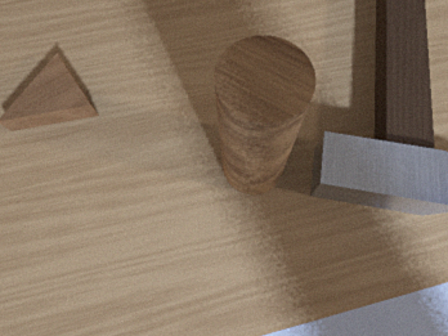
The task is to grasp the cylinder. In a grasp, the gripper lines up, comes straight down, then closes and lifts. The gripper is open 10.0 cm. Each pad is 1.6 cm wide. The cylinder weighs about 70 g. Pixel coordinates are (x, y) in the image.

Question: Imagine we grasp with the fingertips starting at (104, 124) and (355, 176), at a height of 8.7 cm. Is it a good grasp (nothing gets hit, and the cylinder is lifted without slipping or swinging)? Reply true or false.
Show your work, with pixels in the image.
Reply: Way in: clear.
The fingers overlap it by 2.0 cm from their tips.
They only catch its edge, so the first finger pushes it aside.
Answer: false
